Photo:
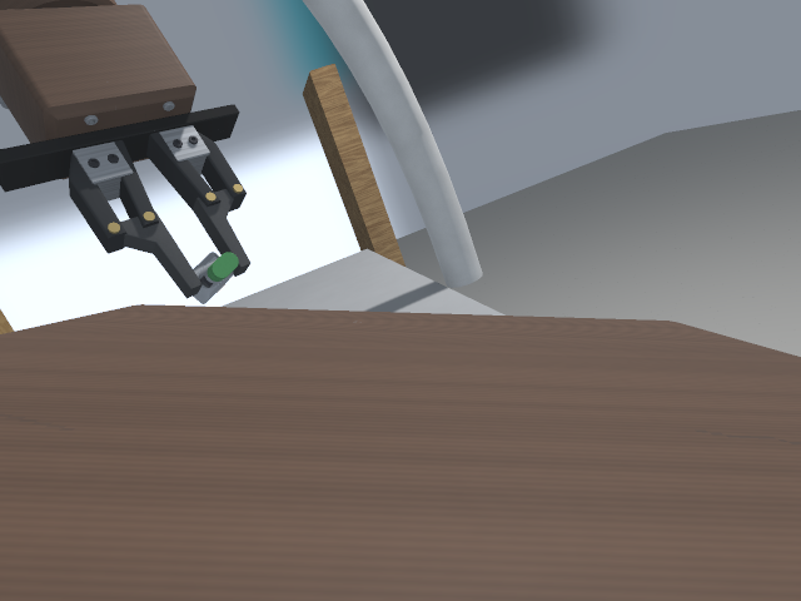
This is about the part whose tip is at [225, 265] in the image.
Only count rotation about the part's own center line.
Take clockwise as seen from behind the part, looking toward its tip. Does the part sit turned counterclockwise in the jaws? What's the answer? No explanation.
no
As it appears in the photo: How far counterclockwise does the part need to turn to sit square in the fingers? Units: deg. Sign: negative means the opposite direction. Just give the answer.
-20.5
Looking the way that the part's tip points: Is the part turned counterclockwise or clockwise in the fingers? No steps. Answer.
clockwise
